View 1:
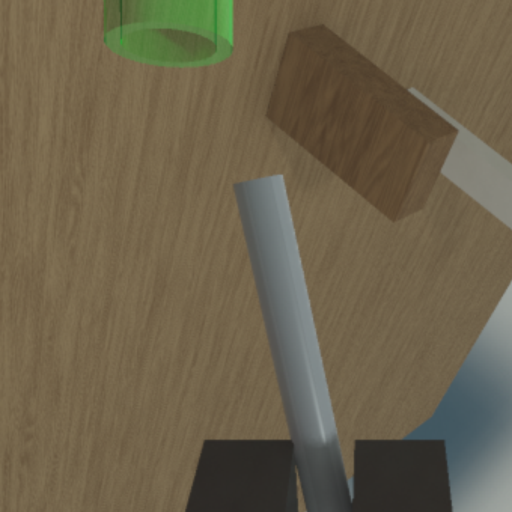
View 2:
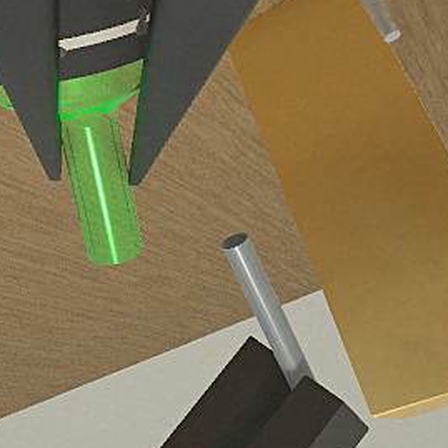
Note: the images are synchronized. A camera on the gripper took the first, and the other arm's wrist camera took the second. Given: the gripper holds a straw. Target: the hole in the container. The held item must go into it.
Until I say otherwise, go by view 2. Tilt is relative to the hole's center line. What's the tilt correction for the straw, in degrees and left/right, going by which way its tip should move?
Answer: 16° right
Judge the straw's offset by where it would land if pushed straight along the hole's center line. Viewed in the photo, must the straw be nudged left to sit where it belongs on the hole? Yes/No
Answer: Yes
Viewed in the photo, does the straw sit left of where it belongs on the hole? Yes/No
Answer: No
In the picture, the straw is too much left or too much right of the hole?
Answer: Too much right
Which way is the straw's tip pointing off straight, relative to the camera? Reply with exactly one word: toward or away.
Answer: away
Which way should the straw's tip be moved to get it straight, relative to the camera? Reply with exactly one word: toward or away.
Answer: toward
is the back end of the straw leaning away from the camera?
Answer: no
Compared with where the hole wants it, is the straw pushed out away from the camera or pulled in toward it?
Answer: Pushed out
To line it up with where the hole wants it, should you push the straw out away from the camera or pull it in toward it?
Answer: Pull in
